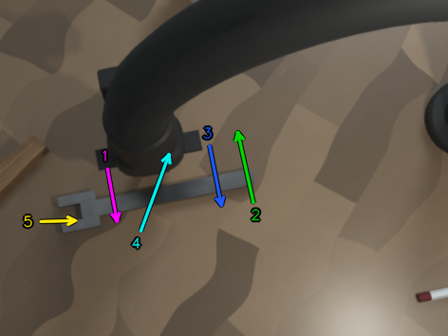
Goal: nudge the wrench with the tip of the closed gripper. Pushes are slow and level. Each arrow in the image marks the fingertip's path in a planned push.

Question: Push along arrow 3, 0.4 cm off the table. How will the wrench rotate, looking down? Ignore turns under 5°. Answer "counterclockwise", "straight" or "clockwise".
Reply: clockwise
